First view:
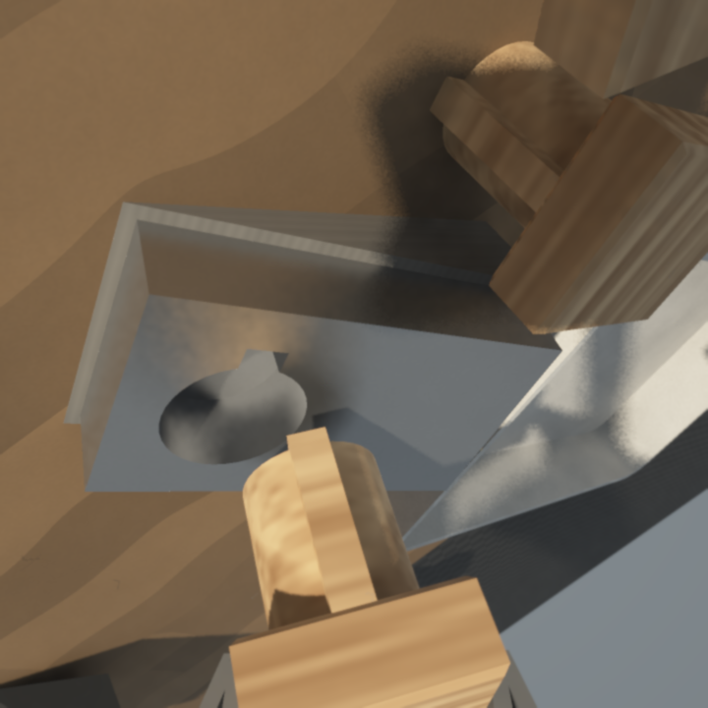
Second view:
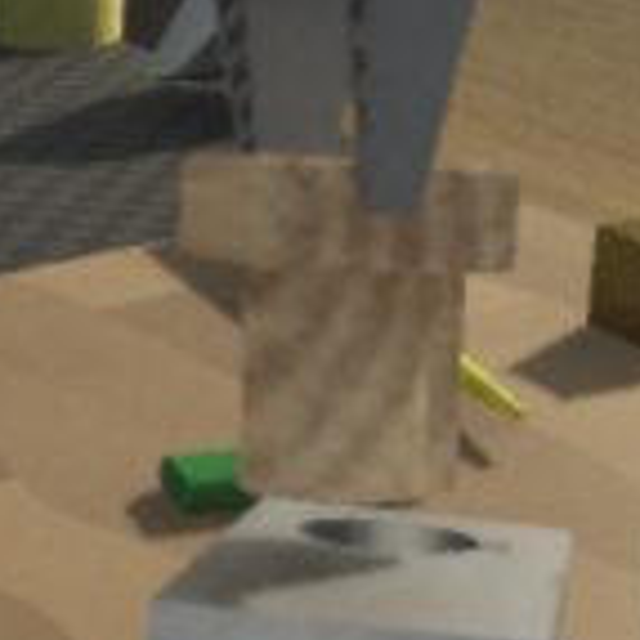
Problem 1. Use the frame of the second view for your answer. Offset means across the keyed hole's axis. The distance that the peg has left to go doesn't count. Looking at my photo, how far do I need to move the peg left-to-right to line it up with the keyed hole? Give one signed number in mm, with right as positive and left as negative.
+8 mm

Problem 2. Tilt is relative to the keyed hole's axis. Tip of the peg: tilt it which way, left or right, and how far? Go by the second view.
3° to the left

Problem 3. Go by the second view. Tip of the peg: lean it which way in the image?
Left

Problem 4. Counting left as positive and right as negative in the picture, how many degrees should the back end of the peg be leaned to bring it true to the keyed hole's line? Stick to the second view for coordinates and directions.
-3°

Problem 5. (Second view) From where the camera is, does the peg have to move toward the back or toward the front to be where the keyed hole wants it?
back

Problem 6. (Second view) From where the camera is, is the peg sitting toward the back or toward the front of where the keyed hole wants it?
front
